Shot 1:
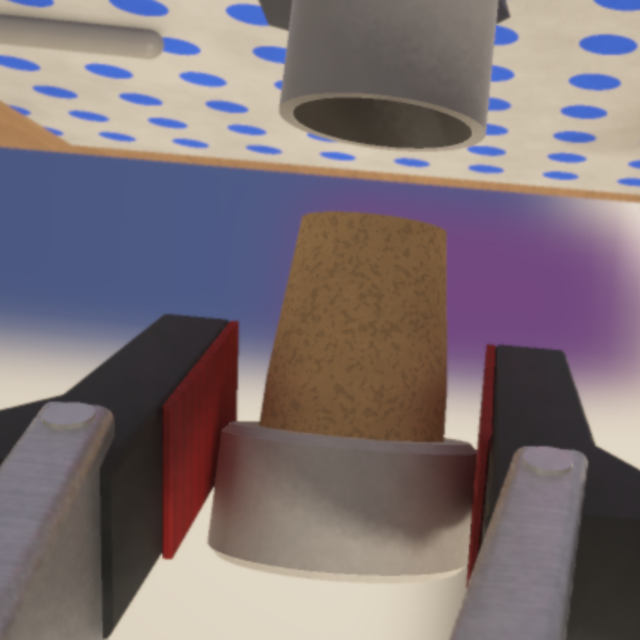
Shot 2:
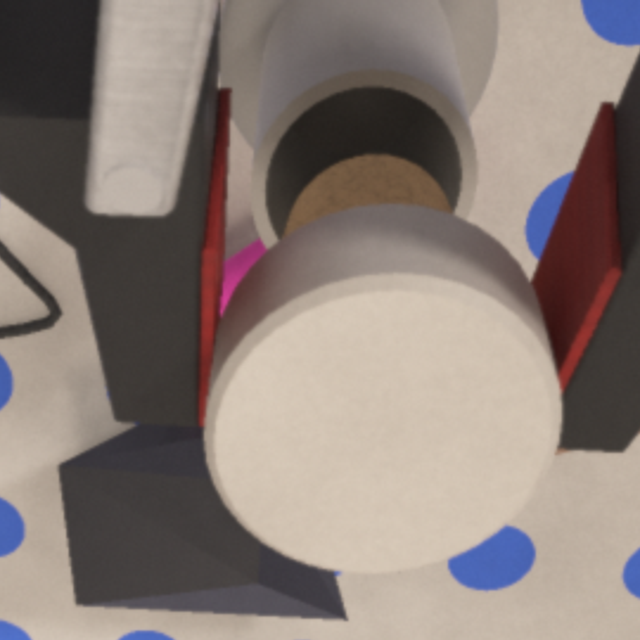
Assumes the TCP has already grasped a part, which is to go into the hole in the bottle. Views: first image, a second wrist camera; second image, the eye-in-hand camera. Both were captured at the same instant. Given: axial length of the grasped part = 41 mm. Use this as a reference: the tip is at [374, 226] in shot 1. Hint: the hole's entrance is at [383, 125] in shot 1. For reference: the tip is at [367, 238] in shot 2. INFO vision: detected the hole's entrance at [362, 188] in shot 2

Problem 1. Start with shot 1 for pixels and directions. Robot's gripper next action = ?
It's lined up and straight, so push it straight in.
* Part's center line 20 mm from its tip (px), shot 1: [357, 382]
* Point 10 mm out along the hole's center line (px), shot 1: [374, 200]
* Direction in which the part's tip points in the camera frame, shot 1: [0.09, -0.98, 0.15]
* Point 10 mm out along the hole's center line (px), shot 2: [363, 225]
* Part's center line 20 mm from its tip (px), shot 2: [372, 326]
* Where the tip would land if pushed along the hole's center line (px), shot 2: [364, 188]
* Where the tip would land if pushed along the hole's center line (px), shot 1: [385, 125]
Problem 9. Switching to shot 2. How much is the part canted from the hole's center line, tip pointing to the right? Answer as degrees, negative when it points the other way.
0
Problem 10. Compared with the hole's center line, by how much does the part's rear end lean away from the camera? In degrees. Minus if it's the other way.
0
